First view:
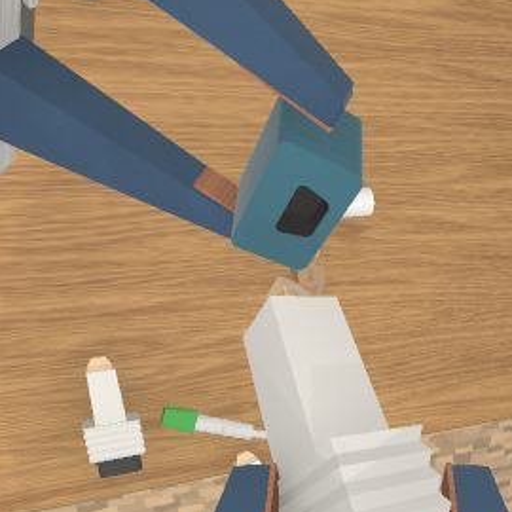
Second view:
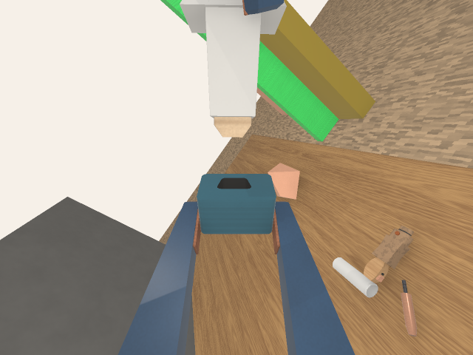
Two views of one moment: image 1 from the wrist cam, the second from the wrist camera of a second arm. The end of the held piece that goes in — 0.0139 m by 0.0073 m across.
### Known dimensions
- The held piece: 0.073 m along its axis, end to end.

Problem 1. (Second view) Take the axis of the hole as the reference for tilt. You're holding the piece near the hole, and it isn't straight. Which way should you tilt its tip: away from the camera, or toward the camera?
away

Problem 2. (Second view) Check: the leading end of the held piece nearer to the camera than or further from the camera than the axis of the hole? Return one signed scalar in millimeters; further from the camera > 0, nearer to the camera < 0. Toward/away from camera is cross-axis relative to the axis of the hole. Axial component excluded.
-4.5

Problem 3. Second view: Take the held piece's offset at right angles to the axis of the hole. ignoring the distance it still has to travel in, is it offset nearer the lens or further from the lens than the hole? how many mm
nearer the lens, 4.5 mm
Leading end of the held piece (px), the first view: [279, 287]
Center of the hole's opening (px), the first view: [303, 214]
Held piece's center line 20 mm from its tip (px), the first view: [306, 370]
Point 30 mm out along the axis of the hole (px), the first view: [297, 314]
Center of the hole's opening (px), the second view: [234, 183]
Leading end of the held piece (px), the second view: [232, 137]
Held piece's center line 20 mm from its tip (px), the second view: [233, 82]
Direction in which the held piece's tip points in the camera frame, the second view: [-0.01, 0.98, 0.21]
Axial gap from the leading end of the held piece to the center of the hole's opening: 24.8 mm
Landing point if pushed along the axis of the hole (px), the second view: [233, 188]
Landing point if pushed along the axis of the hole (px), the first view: [286, 206]
